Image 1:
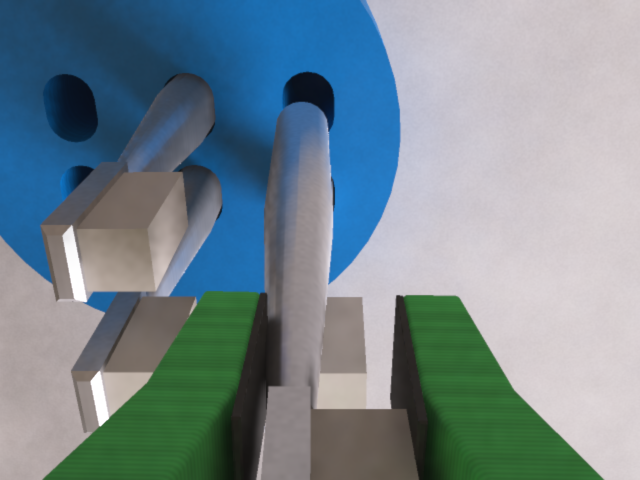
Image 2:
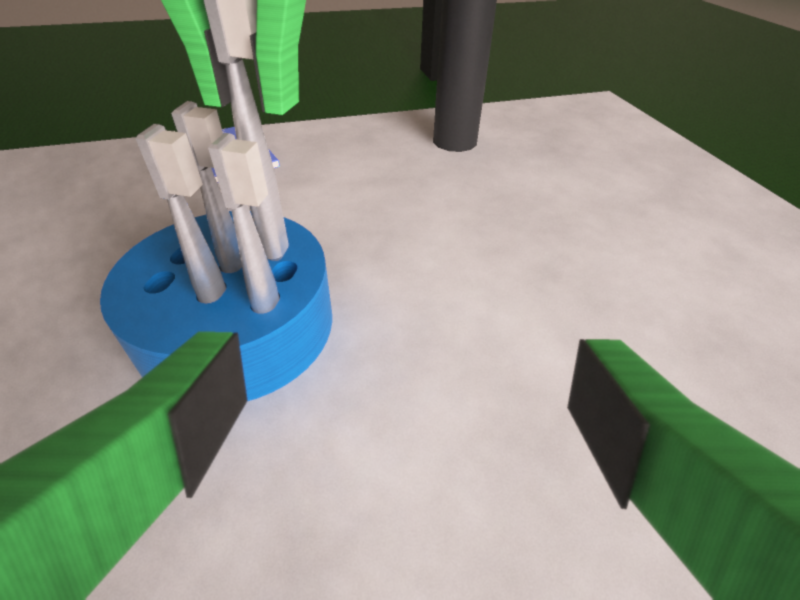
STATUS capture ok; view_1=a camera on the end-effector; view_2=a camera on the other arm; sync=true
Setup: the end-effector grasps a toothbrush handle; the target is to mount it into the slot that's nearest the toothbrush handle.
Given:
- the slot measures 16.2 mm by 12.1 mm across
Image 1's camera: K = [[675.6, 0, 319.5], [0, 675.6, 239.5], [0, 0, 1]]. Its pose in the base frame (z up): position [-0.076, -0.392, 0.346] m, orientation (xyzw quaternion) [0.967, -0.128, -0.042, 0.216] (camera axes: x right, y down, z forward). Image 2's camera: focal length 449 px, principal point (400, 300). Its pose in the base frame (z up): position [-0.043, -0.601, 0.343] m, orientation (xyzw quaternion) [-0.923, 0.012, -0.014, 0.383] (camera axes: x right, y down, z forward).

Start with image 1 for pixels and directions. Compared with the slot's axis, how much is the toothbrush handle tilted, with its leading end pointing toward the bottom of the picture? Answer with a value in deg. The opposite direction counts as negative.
-3
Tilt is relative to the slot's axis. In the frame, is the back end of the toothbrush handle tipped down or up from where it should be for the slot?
down
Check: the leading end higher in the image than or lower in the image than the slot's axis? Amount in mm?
2 mm lower
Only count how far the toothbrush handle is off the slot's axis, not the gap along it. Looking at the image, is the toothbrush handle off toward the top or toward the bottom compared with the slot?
It's off toward the bottom of the image.
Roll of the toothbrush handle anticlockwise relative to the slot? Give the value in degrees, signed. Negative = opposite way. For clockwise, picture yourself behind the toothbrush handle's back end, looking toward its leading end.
-1
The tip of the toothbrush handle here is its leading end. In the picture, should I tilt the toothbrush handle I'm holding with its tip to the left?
No
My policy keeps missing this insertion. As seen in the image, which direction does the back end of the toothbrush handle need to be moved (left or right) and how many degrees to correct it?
Left, 2 degrees
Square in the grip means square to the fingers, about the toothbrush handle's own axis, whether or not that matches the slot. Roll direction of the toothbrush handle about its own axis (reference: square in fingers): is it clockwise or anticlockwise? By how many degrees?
0°
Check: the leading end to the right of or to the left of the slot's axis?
left
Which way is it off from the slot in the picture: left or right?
Left
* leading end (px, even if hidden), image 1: (302, 130)
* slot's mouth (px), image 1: (308, 107)
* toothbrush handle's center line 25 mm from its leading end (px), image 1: (300, 175)
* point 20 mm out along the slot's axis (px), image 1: (304, 131)
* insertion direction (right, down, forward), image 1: [0.03, -0.43, 0.90]
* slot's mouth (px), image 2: (283, 271)
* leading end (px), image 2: (276, 254)
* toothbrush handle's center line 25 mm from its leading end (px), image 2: (267, 212)
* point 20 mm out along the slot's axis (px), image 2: (276, 239)
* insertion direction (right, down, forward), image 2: [-0.02, 0.71, 0.71]
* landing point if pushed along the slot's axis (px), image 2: (280, 273)
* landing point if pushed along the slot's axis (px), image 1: (304, 115)
